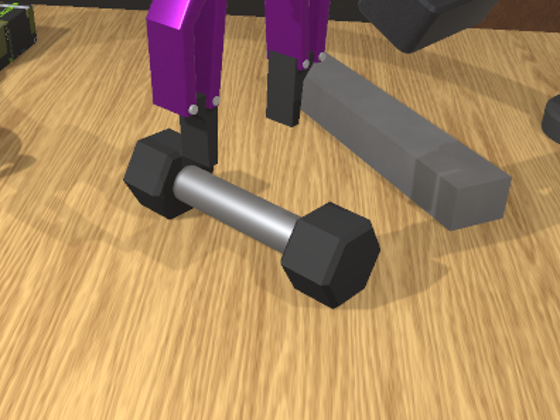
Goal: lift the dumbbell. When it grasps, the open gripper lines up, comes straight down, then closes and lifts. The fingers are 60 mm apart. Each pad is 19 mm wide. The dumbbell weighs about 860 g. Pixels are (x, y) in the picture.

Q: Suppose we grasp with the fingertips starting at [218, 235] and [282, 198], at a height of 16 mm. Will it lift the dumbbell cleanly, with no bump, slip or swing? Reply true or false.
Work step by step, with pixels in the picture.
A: Way in: clear.
The fingers overlap it by 20 mm from their tips.
Width at the pads: 23 mm
Once gripped, the pads press on it head-on.
Weight: about 860 g
Center of mass: [244, 211], 1 mm horizontally from the middle of where it's gripped
The pads can hold that.
Answer: true
